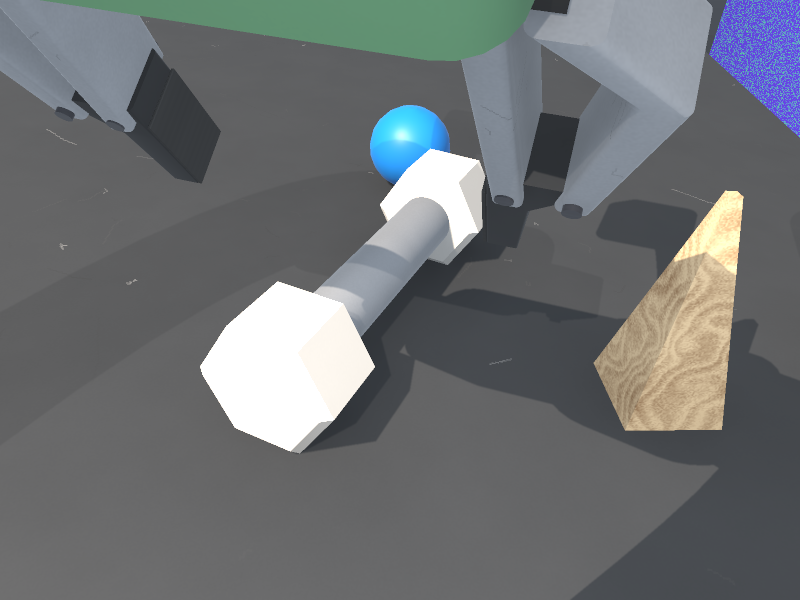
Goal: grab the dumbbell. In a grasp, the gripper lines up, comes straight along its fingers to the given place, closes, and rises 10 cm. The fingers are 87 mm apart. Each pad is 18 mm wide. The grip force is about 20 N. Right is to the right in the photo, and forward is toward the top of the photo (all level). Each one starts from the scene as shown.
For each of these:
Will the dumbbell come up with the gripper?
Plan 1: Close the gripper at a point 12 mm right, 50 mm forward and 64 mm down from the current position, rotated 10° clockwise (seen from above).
Yes.
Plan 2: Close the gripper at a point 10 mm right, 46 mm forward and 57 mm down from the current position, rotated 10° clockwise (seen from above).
Yes.
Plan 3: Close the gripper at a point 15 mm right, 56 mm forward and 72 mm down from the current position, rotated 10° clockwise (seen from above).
Yes.
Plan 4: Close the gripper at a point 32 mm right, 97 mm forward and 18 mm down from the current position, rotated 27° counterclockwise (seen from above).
No.
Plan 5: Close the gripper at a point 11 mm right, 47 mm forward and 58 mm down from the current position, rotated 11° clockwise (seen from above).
Yes.
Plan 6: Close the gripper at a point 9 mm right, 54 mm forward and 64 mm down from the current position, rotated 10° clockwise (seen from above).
Yes.
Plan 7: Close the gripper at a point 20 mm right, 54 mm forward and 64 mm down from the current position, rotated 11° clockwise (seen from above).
Yes.
